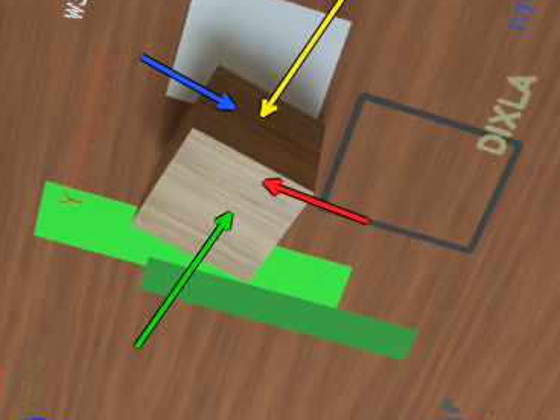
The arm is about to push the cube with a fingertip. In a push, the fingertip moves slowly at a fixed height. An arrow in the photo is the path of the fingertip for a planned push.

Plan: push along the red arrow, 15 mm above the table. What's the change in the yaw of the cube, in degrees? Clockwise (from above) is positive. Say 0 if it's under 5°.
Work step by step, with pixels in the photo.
The push goes from [365, 220] to [266, 182].
In the photo, it goes mostly left.
The center of mass is at [233, 171].
The push's line passes through the center of mass.
Pushing left, through the center of mass, slides it with almost no turn.
Answer: 0
